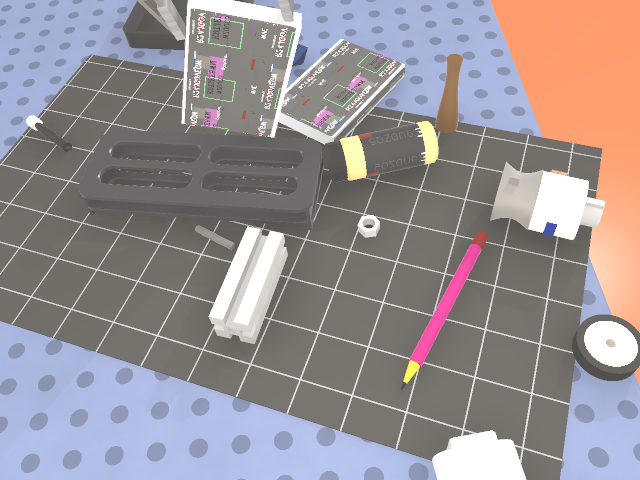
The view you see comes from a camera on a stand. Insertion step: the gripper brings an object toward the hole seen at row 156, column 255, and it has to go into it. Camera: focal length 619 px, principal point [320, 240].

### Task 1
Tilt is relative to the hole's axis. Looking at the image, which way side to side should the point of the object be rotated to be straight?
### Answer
Right

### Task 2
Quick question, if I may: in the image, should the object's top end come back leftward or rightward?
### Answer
It should come back 15.1° leftward.

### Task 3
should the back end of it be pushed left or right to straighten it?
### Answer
left

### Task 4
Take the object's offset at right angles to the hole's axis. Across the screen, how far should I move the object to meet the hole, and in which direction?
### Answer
16 mm to the right

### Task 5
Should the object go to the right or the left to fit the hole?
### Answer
It should go to the right.

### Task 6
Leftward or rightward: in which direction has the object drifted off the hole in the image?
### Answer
Leftward

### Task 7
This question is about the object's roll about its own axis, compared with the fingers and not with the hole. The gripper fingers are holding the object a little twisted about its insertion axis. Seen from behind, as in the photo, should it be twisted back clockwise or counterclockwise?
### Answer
Counterclockwise

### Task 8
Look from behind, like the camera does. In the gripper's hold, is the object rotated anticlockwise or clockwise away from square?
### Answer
It's rotated clockwise by 4.7 degrees.

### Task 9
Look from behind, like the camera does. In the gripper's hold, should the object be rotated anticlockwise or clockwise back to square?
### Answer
It should be rotated anticlockwise by 4.7 degrees.

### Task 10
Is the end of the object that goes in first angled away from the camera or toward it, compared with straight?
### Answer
away

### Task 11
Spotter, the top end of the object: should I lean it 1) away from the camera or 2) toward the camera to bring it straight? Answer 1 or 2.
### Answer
1

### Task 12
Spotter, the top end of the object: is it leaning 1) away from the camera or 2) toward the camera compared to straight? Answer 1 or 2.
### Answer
2

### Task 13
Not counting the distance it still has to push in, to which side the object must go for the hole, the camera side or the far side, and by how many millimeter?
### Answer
To the camera side, 21 mm.

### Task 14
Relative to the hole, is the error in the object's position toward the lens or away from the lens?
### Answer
Away from the lens

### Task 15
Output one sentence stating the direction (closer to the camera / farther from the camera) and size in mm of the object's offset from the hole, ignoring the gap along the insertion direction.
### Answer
The object is 21 mm farther from the camera.

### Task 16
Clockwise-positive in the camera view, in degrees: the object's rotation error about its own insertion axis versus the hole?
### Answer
-7.7°
